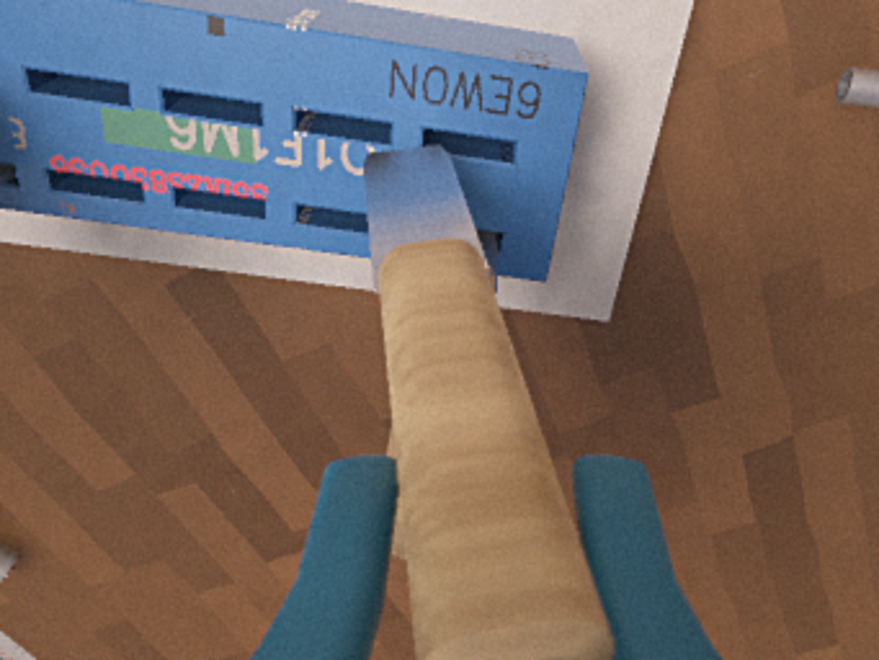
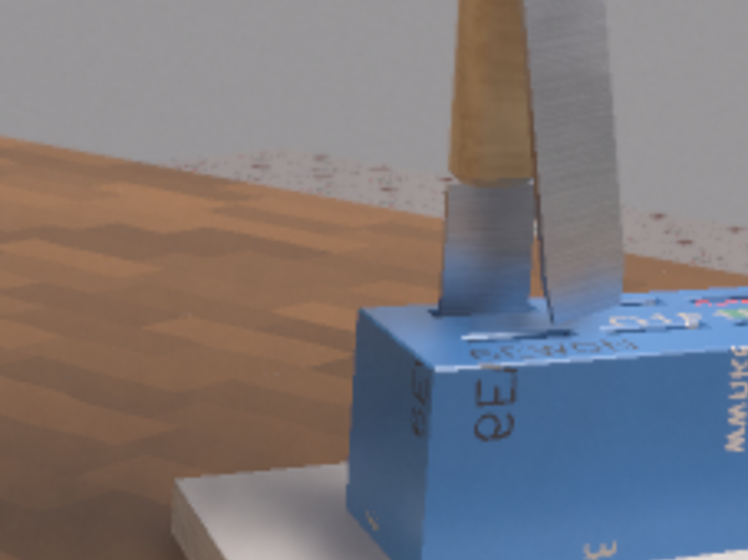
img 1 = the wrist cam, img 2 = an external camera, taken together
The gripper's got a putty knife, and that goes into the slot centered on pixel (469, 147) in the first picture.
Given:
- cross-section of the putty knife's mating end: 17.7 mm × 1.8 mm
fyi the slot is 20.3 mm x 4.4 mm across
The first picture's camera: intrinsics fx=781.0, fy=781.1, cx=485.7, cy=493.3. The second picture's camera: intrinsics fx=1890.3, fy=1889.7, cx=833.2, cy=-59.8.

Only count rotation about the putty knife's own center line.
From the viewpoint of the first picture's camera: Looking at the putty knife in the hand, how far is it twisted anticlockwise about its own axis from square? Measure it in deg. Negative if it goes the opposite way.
4
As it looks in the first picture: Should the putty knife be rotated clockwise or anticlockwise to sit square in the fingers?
clockwise
